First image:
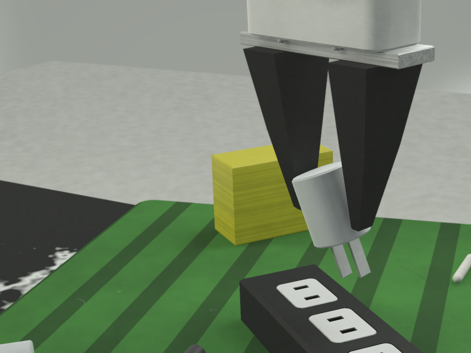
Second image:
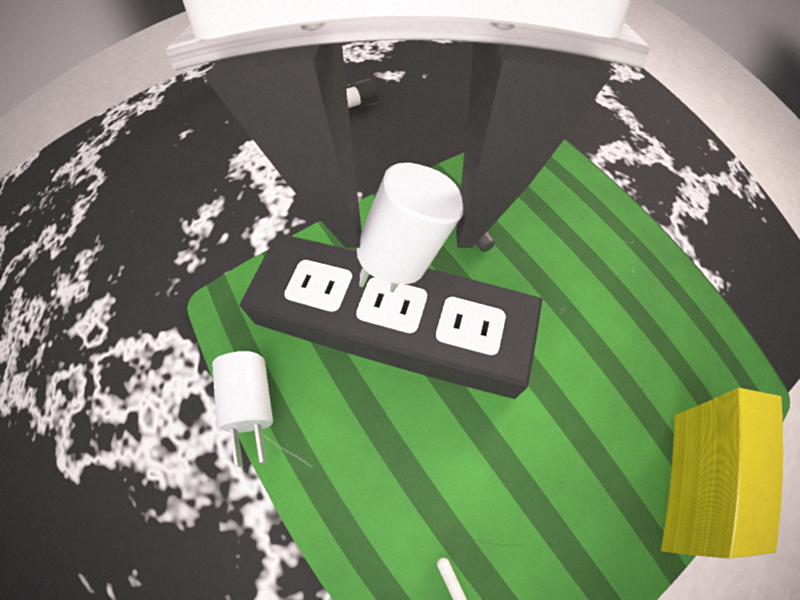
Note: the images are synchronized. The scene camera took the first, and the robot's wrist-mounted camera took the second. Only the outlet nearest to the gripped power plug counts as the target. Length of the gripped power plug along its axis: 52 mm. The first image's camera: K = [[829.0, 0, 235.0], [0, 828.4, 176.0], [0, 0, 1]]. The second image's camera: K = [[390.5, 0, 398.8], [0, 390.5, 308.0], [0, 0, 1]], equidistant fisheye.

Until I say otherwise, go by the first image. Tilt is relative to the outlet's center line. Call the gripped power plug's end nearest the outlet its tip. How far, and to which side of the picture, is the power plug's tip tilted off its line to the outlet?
18.9° to the right
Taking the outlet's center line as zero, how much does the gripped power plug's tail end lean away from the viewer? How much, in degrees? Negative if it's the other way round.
10.6
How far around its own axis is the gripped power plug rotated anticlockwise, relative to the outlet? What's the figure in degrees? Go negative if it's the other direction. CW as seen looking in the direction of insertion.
16.4
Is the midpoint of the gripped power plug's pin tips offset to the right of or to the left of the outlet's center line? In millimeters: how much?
right, 6.5 mm
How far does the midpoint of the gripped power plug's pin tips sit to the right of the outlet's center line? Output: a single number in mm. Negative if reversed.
6.5
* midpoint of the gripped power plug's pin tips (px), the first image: (356, 275)
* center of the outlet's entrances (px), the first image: (341, 324)
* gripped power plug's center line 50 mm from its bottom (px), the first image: (320, 174)
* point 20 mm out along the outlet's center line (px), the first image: (341, 286)
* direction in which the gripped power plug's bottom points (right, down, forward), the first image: [0.33, 0.94, 0.08]
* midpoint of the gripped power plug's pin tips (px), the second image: (376, 283)
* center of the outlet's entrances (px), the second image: (391, 303)
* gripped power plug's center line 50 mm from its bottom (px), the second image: (423, 194)
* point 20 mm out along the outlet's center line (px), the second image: (389, 282)
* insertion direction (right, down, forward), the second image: [0.03, 0.44, 0.90]
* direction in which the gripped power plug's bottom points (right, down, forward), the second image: [-0.33, 0.51, 0.80]
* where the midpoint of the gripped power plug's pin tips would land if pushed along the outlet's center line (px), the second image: (380, 311)
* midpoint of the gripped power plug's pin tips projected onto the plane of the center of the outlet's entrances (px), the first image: (355, 325)
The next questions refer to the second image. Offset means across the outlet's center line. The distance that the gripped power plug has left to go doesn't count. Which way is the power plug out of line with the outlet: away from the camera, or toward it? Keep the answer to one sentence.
It is out of line toward the camera.
